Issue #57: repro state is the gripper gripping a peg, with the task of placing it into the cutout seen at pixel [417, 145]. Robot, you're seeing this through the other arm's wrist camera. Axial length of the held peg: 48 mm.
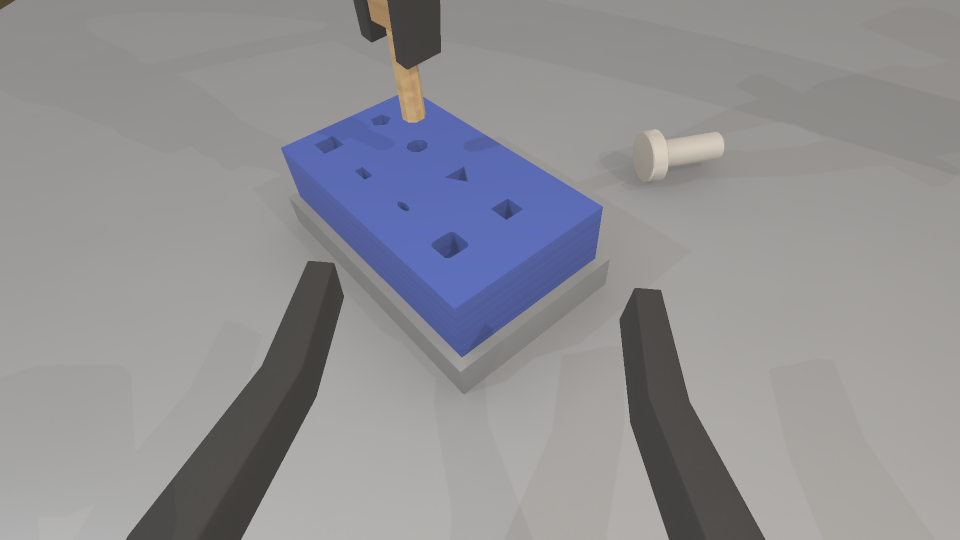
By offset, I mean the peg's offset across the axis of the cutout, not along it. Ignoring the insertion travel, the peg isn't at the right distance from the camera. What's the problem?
It's too close to the camera.
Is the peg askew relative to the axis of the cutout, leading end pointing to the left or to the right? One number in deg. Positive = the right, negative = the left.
0
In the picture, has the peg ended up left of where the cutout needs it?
No
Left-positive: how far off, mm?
-0.7 mm
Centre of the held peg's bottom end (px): [414, 116]
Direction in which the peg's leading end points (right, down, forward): [0.05, 0.67, 0.74]
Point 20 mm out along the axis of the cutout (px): [409, 100]
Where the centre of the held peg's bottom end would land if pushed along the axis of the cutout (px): [421, 161]
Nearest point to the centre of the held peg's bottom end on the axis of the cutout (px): [409, 102]
